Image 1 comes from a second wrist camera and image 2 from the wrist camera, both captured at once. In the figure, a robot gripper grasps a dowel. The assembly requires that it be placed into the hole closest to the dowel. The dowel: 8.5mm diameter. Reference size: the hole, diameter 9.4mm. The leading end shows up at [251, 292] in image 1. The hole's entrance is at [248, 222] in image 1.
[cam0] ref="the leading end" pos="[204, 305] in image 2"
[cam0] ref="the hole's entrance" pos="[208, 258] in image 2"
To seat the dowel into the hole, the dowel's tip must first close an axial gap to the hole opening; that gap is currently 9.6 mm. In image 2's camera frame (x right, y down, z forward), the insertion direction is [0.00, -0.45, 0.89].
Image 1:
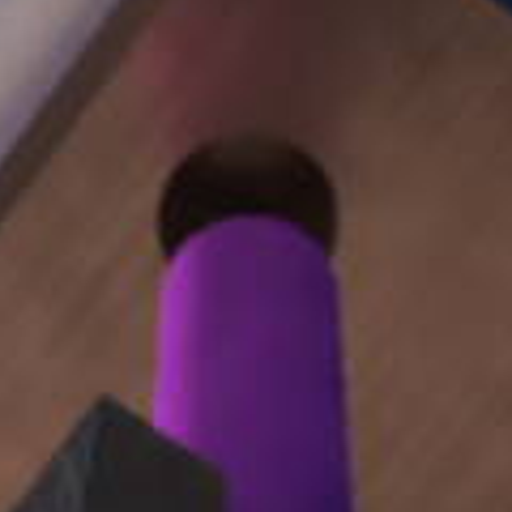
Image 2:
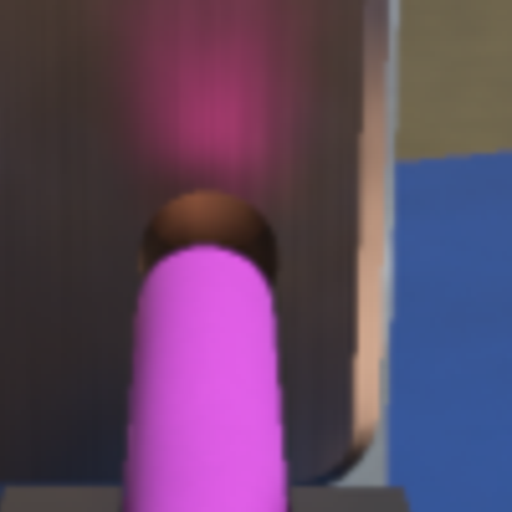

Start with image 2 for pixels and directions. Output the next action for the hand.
It's lined up and straight, so slide it straight in.
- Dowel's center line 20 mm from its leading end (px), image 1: [250, 453]
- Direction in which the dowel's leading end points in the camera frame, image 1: [0.00, -0.45, 0.89]
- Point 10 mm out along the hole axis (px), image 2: [209, 310]
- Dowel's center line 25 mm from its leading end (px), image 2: [204, 462]
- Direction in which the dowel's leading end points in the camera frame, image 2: [0.00, -0.45, 0.89]
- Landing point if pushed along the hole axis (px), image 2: [204, 257]
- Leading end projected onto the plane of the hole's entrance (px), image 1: [251, 227]
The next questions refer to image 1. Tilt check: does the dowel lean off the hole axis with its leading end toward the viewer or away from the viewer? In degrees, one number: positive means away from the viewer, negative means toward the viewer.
0
